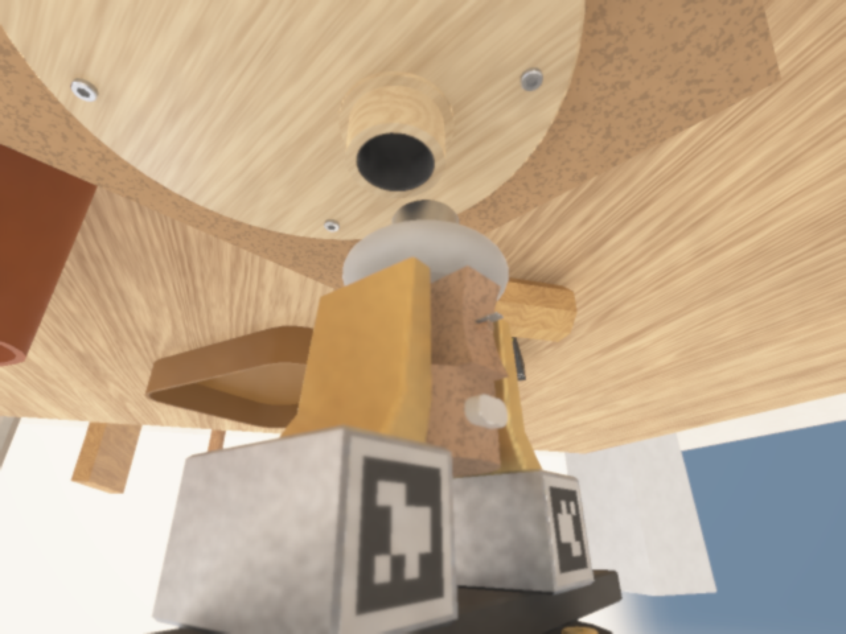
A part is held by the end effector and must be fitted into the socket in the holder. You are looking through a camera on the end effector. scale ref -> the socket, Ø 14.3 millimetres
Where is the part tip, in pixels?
(425, 221)
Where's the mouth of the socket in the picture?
(395, 164)
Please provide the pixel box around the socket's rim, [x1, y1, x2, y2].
[358, 134, 432, 190]
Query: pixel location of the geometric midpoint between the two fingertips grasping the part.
(420, 312)
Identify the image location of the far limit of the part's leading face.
(424, 240)
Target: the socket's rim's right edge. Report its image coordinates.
(432, 165)
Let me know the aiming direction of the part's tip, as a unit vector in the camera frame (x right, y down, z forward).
[0.00, -0.89, 0.45]
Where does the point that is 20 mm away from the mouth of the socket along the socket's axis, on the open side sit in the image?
(393, 250)
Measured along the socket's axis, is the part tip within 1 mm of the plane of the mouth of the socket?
no
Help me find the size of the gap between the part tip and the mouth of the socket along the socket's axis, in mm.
8 mm
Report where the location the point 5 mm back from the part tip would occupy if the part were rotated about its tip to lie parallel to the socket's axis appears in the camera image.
(425, 242)
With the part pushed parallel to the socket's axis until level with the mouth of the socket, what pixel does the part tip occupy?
(425, 190)
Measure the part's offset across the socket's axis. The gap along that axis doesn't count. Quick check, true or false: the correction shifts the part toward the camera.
True
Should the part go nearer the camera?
Yes
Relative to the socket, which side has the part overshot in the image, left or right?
Right
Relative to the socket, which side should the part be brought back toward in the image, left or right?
Left
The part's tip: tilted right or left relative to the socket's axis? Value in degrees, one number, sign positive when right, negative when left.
0
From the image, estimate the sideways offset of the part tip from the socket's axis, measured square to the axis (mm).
9 mm
